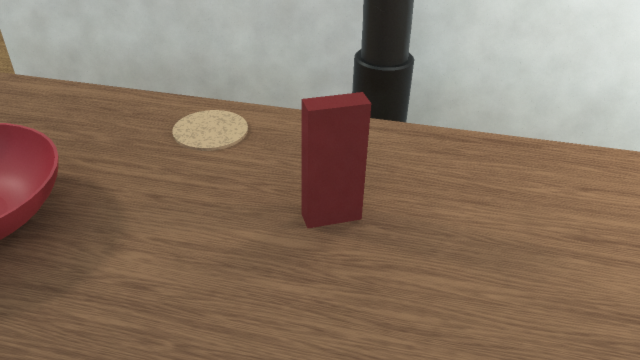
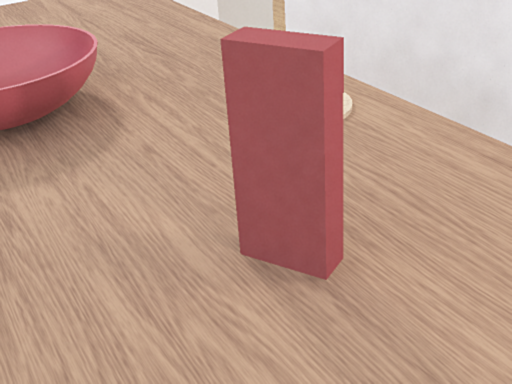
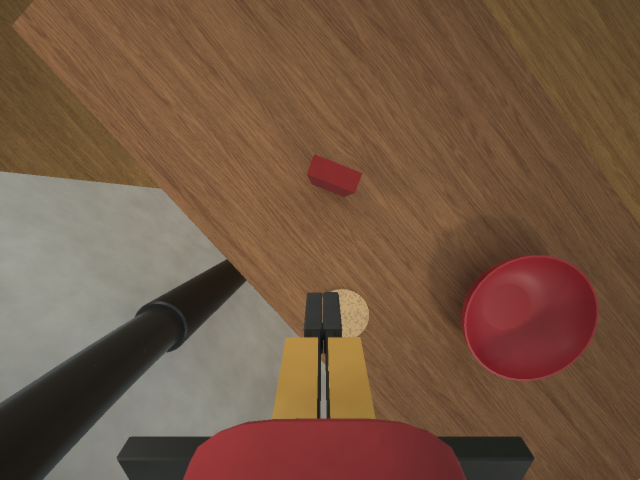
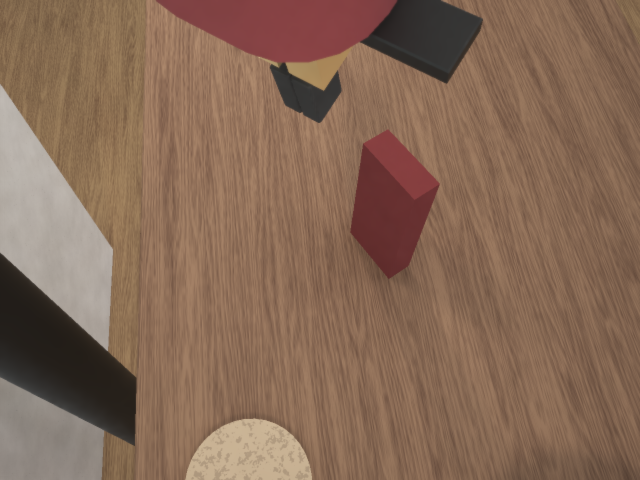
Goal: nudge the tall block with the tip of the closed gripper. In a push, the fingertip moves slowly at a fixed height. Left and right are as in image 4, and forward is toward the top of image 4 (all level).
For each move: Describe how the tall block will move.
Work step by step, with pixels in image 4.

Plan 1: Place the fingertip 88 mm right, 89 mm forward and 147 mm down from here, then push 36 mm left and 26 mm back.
Center of mass: (388, 211)
Path: (435, 146) to (386, 176)
The push is 121 mm up, and the edge of the base is 11 mm past the center of mass.
Tipping takes table friction over about 0.1, and most tables have more.
Answer: It starts to tip over.
